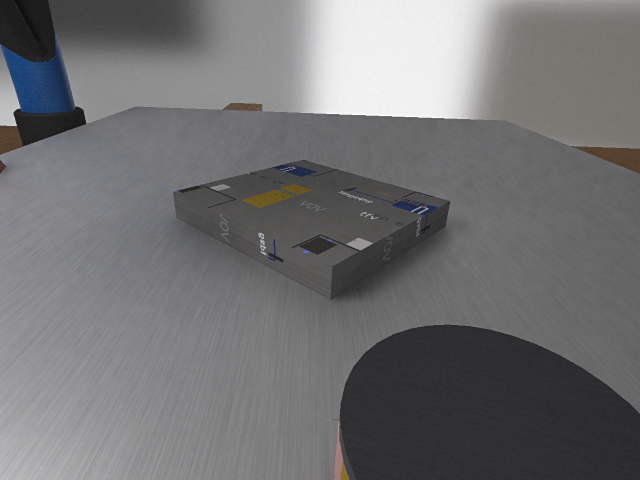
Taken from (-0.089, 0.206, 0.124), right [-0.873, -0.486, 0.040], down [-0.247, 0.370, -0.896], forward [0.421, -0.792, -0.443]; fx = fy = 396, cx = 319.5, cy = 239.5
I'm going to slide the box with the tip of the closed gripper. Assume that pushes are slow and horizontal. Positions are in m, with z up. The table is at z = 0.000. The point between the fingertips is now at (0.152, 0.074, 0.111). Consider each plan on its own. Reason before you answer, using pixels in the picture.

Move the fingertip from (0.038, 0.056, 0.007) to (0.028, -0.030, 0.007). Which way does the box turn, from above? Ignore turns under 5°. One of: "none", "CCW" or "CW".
Center of mass: (312, 209)
Path: (243, 272) to (330, 224)
Looking along the push, its line passes 0.022 m right of the center of mass.
Pushing on the right turns it counterclockwise.
Answer: CCW

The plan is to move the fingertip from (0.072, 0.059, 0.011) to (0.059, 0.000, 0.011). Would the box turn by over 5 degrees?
Center of mass: (312, 209)
Path: (194, 253) to (271, 224)
Looking along the push, its line passes 0.001 m left of the center of mass.
That leaves almost no lever to turn it.
Answer: No.

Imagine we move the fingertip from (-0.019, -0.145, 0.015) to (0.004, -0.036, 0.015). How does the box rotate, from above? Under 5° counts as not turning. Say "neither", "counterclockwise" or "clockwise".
Center of mass: (312, 209)
Path: (436, 185) to (363, 219)
Looking along the push, its line passes 0.044 m left of the center of mass.
Pushing on the left turns it clockwise.
Answer: clockwise

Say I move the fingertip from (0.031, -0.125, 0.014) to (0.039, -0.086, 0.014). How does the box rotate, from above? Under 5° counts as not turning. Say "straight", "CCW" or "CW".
Center of mass: (312, 209)
Path: (376, 181) to (349, 191)
The line of the push goes through the center of mass.
That leaves almost no lever to turn it.
Answer: straight

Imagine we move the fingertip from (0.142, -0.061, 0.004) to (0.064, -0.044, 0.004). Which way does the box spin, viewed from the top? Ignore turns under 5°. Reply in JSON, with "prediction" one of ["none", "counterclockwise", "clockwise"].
Center of mass: (312, 209)
Path: (234, 187) to (297, 211)
The line of the push goes through the center of mass.
That leaves almost no lever to turn it.
Answer: {"prediction": "none"}
